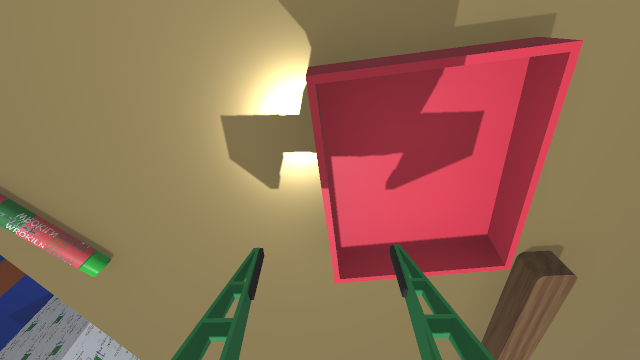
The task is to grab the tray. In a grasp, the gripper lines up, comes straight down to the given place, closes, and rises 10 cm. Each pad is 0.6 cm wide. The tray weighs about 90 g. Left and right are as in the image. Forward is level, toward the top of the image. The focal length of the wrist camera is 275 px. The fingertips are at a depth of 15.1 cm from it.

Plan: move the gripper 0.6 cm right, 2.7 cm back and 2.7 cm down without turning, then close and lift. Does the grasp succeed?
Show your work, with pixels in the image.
Open fingertips: (284, 252) and (385, 250)
Their height above the table: 2.1 cm
Way in: clear.
The fingers overlap it by 0.7 cm from their tips.
Width at the pads: 0.3 cm
Once gripped, the pads press on it head-on.
Weight: about 90 g
Center of mass: (417, 175), 7.4 cm horizontally from the middle of where it's gripped
The pads can hold that.
Answer: Yes
